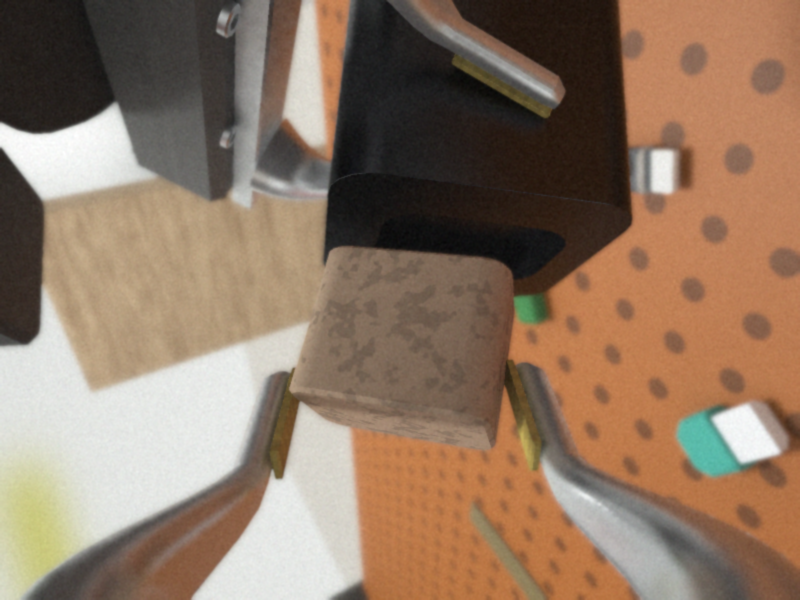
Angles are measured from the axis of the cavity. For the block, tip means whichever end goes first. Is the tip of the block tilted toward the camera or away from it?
away

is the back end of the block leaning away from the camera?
no

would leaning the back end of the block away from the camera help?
yes

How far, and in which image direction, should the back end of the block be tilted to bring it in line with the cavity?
8° to the right

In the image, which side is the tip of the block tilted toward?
Right

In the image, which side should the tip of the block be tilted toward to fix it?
Left

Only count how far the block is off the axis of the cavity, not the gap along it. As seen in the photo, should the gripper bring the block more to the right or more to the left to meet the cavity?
It should bring it more to the right.

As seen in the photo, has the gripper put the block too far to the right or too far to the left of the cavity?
It has put it too far to the left.

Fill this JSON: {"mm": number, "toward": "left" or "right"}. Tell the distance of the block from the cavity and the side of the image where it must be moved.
{"mm": 6.1, "toward": "right"}

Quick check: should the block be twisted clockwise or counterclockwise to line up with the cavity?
clockwise

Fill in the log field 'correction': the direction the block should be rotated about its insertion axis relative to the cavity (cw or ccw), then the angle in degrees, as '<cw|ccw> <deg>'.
cw 22

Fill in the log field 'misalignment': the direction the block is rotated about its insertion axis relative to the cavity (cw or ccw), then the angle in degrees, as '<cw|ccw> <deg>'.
ccw 22

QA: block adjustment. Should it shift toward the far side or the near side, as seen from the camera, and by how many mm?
Far side, 18.9 mm

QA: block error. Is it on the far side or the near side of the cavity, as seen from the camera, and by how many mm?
Near side, 18.9 mm

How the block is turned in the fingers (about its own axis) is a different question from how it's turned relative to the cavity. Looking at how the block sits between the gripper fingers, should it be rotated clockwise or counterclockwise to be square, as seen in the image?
Clockwise

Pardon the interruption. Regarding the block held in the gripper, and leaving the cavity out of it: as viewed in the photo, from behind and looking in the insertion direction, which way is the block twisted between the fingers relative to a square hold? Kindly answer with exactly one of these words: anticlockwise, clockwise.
anticlockwise
